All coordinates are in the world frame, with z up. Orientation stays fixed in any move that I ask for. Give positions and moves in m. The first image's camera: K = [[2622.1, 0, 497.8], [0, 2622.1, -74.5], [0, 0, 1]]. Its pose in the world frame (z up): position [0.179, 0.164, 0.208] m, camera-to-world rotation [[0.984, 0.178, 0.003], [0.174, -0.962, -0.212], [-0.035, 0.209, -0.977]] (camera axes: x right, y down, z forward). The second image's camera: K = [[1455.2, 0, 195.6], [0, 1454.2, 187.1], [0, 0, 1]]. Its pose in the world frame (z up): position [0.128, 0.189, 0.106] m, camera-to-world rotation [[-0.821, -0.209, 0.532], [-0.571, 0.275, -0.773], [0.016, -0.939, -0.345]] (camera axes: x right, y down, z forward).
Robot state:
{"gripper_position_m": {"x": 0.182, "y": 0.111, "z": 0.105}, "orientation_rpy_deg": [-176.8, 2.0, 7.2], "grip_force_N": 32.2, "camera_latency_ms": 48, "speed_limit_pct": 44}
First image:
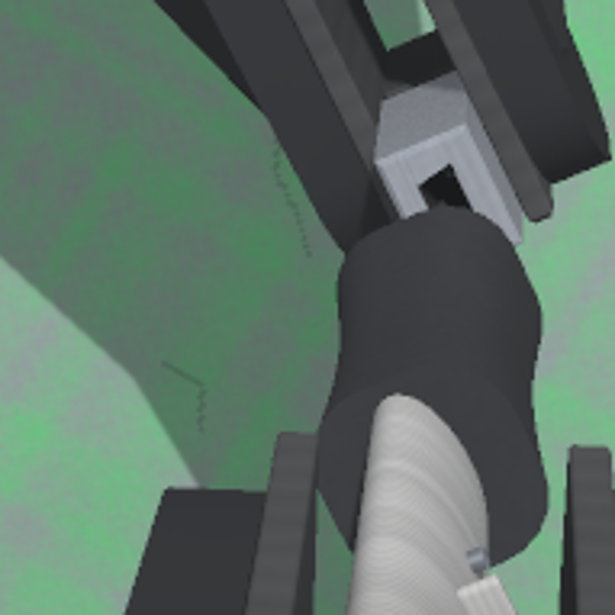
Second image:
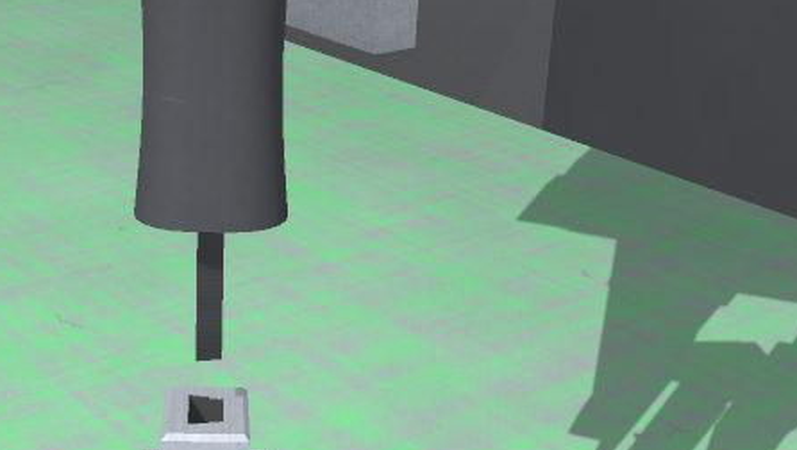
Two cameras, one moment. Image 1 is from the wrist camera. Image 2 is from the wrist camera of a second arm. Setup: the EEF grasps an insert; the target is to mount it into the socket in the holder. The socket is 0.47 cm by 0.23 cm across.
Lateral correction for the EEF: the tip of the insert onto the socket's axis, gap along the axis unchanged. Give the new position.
{"x": 0.182, "y": 0.111, "z": 0.105}
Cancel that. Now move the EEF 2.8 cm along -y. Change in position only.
{"x": 0.000, "y": -0.028, "z": 0.000}
